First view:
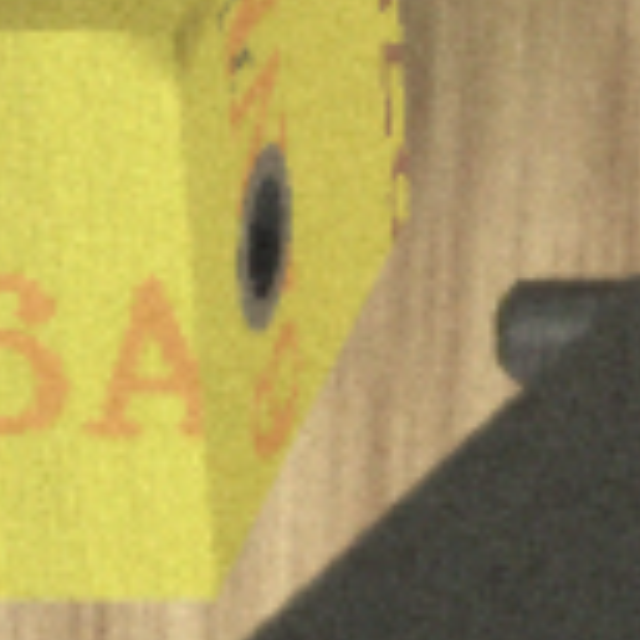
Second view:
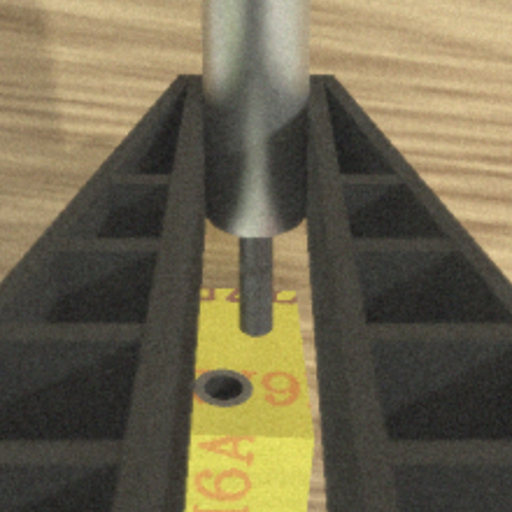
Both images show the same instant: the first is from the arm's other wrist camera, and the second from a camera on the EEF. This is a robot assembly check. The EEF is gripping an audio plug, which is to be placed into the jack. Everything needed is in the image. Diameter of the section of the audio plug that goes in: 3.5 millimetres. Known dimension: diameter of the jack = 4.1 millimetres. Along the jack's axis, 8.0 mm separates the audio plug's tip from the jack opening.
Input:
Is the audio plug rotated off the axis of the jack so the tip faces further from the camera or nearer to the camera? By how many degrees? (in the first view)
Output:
4° further
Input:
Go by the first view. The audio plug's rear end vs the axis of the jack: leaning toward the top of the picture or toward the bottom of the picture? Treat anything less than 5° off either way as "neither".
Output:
neither
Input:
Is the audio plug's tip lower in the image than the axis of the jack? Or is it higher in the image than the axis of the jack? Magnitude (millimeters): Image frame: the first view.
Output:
3 mm lower
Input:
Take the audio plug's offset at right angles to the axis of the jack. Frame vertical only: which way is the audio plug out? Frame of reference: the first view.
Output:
Toward the bottom
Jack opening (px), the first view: (264, 237)
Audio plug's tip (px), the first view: (503, 331)
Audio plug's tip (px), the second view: (255, 329)
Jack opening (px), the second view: (223, 387)
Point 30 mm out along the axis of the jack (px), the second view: (241, 126)
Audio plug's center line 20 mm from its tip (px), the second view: (255, 155)
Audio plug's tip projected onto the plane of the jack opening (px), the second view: (250, 395)
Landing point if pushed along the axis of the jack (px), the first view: (260, 328)
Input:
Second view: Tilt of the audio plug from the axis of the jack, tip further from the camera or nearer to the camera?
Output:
Further
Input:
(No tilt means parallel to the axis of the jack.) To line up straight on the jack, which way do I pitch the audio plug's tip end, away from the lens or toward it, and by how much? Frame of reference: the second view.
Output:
Toward the lens, 3°
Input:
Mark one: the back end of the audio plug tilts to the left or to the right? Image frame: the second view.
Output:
left
